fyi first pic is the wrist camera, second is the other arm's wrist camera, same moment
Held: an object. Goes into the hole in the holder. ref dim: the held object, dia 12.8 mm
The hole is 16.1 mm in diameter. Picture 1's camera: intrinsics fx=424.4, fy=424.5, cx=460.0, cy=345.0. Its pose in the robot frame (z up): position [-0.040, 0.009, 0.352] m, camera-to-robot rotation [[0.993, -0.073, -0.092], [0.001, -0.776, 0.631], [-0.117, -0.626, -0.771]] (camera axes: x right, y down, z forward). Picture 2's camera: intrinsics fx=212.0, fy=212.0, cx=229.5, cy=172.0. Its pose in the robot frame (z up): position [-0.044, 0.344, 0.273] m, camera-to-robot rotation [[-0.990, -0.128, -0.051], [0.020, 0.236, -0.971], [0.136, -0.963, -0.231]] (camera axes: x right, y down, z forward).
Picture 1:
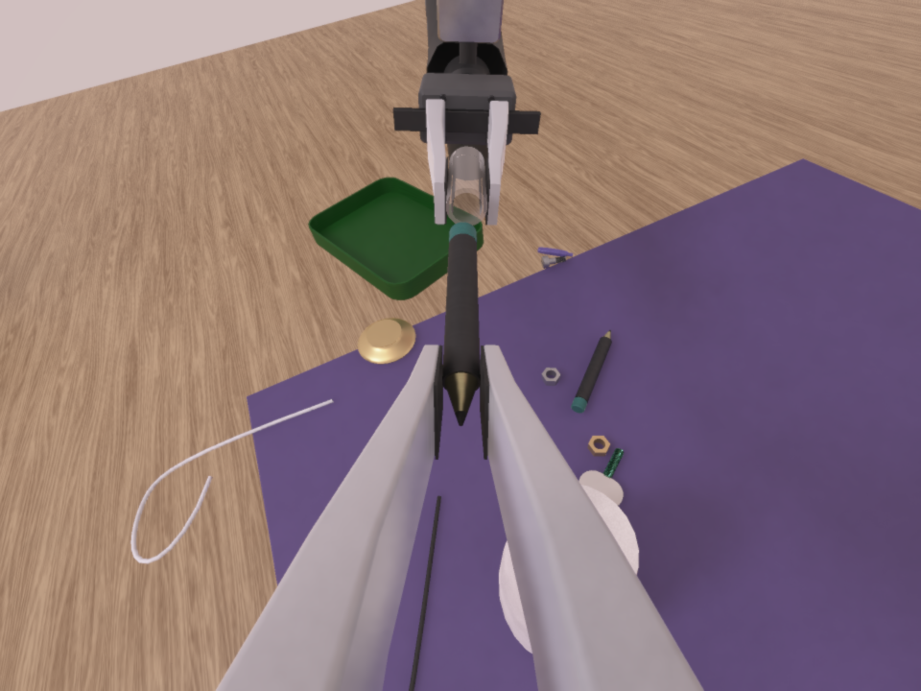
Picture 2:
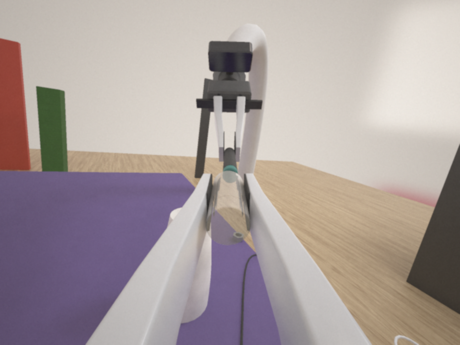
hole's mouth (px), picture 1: (466, 207)
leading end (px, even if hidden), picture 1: (462, 232)
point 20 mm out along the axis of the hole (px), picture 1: (466, 228)
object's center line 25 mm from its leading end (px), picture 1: (462, 264)
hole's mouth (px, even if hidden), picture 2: (228, 185)
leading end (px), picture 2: (230, 176)
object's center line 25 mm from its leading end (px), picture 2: (230, 167)
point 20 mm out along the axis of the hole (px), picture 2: (228, 175)
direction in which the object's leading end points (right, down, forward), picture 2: [0.01, 0.30, -0.95]
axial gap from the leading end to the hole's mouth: 22.1 mm
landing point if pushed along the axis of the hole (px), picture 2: (230, 186)
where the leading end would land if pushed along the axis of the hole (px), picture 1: (463, 209)
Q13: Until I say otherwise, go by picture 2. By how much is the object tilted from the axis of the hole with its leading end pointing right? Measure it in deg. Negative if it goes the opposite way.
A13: 0
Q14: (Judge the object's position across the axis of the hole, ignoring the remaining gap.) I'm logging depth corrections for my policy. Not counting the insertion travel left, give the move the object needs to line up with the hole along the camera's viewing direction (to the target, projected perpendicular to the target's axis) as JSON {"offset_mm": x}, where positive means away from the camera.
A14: {"offset_mm": -1.2}
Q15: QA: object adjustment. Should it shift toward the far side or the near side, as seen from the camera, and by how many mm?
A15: Near side, 1.2 mm
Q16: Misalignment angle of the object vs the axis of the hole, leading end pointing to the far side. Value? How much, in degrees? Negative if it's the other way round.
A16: -1
